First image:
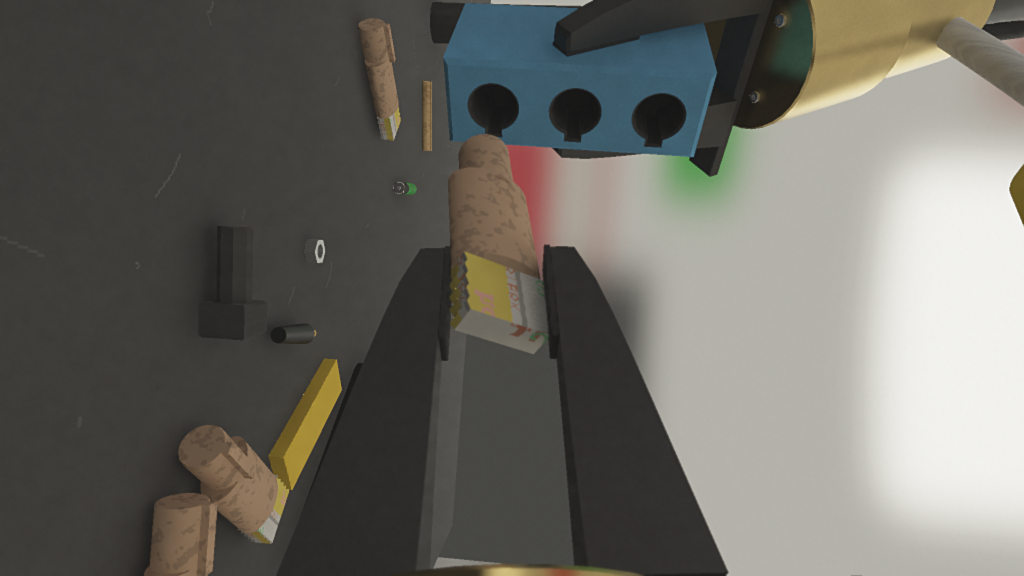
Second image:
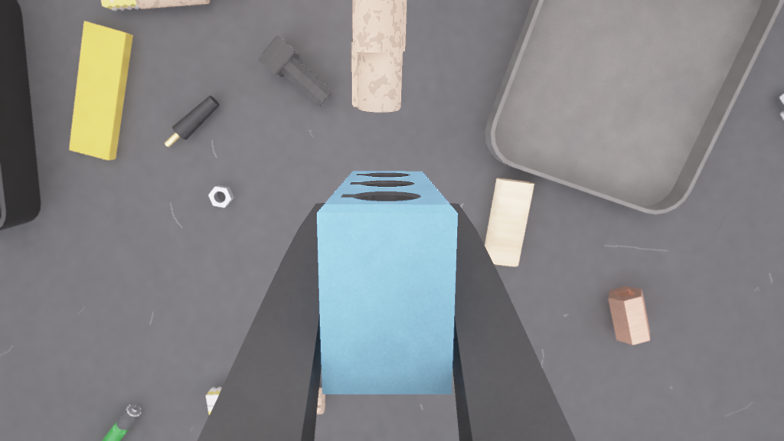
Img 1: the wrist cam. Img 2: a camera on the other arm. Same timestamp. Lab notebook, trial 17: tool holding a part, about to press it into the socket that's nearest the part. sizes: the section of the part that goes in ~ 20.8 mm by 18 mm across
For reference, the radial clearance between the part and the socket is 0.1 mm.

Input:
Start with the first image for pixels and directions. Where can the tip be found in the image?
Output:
[483, 155]

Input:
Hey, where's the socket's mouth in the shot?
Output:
[493, 107]

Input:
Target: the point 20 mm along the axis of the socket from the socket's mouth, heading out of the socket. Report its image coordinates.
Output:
[486, 136]

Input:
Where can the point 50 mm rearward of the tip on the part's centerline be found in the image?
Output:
[494, 247]

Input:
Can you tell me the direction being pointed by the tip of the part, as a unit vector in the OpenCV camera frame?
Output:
[-0.09, -0.72, 0.69]

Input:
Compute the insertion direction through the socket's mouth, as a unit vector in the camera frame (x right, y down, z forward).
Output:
[0.12, -0.73, 0.68]

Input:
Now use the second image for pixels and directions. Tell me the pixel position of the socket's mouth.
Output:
[386, 174]

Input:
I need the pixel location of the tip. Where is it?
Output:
[379, 108]

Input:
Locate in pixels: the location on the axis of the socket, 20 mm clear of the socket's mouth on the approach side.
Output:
[386, 126]

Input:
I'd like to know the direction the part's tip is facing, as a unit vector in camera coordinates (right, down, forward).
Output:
[-0.02, 0.92, 0.40]

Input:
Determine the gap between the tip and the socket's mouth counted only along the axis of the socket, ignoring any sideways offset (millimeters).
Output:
27.4 mm

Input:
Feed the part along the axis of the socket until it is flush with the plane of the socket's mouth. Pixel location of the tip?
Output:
[379, 174]

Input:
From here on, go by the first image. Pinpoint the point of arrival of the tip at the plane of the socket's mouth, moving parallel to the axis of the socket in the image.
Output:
[493, 115]

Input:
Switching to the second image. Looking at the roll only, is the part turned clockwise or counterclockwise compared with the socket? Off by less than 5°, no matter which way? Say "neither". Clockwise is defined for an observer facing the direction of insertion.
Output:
Clockwise

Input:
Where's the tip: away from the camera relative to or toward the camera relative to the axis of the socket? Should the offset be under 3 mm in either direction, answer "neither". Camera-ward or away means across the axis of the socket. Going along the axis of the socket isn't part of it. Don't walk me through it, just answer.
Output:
neither

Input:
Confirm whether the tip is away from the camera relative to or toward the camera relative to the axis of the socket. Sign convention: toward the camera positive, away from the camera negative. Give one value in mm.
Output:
0.0

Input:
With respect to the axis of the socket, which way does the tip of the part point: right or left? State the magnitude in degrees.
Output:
Left, 1°

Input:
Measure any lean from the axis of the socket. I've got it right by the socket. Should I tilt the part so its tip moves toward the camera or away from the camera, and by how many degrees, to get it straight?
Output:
Tip toward the camera, 12°

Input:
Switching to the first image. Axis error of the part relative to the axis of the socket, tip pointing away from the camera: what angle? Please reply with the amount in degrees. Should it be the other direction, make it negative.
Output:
4

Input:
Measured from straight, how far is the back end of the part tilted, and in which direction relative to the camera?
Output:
4°, toward the camera

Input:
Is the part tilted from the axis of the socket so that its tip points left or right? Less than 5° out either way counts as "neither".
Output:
Left

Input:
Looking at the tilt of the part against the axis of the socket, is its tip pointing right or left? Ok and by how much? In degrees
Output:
Left, 11°
